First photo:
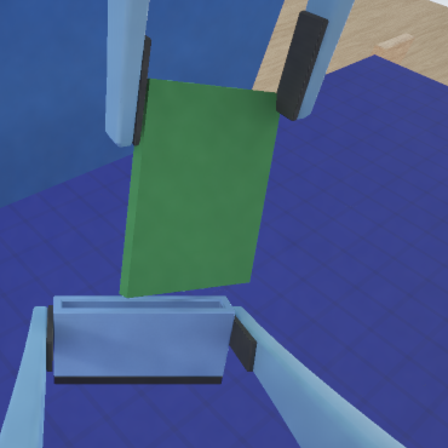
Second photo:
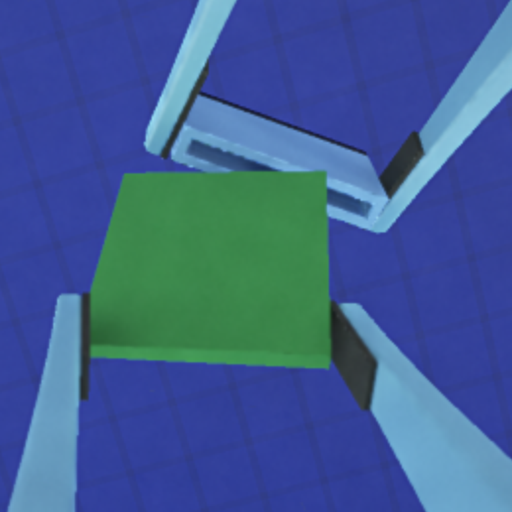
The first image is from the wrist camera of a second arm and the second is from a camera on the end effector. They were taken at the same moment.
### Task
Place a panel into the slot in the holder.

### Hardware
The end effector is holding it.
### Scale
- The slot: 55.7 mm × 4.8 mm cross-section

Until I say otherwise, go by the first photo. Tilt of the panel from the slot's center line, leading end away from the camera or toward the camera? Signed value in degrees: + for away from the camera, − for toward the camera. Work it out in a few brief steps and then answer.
If it were straight, the panel would be seen about 61° from end-on
It's seen about 73° from end-on
Its back end leans 73 - 61 = 12° away from the camera, so its leading end points toward the camera
Answer: -12
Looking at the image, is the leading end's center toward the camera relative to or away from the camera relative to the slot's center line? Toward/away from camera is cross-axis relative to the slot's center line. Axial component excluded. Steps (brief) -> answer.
The first photo: leading end at (188, 288), slot at (142, 303)
The second photo: leading end at (222, 177), slot at (280, 180)
Let g be the gap along the axis, d the offset away from the first photo's camera, and s the offset to the right in the first photo
s ≈ 15.1 mm
In the first photo it looks 7.0 mm out along the axis: 0.85 g + 0.52 d - 0.03 s = 7.0
In the second photo it looks -14.9 mm across the axis (right is positive): -0.79 d - 0.61 s = -14.9
Solving: g = 4.4 mm, d = 7.2 mm
Answer: Away
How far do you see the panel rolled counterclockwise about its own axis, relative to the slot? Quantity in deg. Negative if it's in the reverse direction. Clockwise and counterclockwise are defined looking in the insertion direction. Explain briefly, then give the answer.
Across its leading end, its midline runs from (122, 296) to (245, 280)
Matched to the slot, that would run from (109, 283) to (266, 292)
So it's rolled about 27° counterclockwise
Answer: 27
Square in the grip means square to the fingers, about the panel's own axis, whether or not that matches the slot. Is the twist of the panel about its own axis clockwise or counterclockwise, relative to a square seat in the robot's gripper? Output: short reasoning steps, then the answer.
Across its leading end, its midline runs from (122, 296) to (245, 280)
Square in the fingers, that would run from (115, 291) to (254, 285)
So it's rolled about 11° counterclockwise
Answer: Counterclockwise
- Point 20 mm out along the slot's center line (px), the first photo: (146, 252)
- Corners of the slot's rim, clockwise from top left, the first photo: (62, 300), (220, 300), (223, 307), (62, 307)
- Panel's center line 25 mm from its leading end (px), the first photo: (198, 217)
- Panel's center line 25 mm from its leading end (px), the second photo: (214, 235)
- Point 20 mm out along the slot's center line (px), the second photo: (289, 214)
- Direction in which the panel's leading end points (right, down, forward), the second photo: [0.21, -0.65, 0.73]
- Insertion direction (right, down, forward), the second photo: [0.09, -0.52, 0.85]
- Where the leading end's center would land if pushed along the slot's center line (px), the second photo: (221, 171)
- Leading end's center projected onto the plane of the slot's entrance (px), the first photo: (186, 298)
